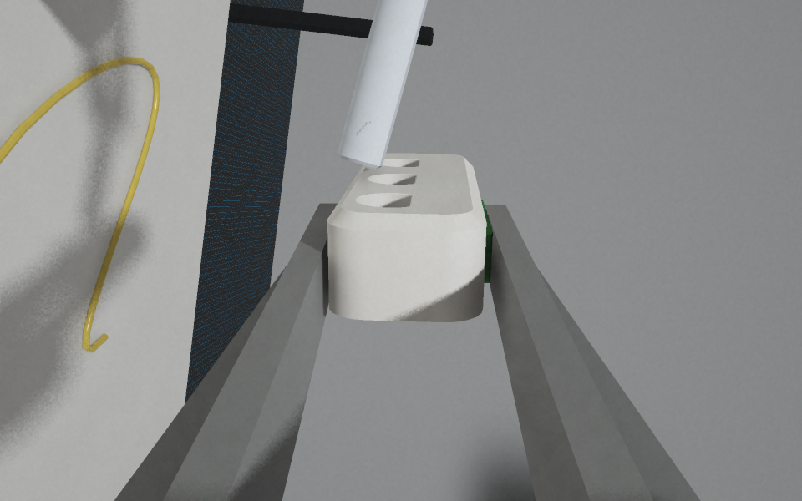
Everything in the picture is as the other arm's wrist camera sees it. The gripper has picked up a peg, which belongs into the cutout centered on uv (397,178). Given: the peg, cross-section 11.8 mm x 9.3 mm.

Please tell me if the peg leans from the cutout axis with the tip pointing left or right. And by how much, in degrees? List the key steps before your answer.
Tip at [364, 164]
30 mm back along its center line: [403, 19]
If it were straight, that would be at [363, 10]
The difference has a component of 40.1 px right
At about 5.08 px/mm, that's 40.1 / 5.08 = 7.9 mm
Its rear end leans asin(7.9 / 30) = 15° that way, so its tip points left
Answer: 15 degrees left
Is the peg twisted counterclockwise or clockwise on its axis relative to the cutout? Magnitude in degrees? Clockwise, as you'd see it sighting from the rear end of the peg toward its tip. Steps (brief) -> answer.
Across its tip, its midline runs from [345, 159] to [383, 169]
Matched to the cutout, that would run from [345, 159] to [383, 169]
So it's rolled about 0°
Answer: 0 degrees
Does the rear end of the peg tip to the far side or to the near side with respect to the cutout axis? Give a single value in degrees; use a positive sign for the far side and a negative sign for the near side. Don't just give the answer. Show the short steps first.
If it were straight, the peg would be seen about 81° from end-on
It's seen about 88° from end-on
Its rear end leans 88 - 81 = 7° to the far side, so its tip points to the near side
Answer: +7
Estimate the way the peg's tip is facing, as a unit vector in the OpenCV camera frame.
[-0.27, 0.96, 0.12]
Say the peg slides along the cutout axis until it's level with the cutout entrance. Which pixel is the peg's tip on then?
[364, 176]
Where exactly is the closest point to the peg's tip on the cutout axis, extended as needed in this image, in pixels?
[398, 167]
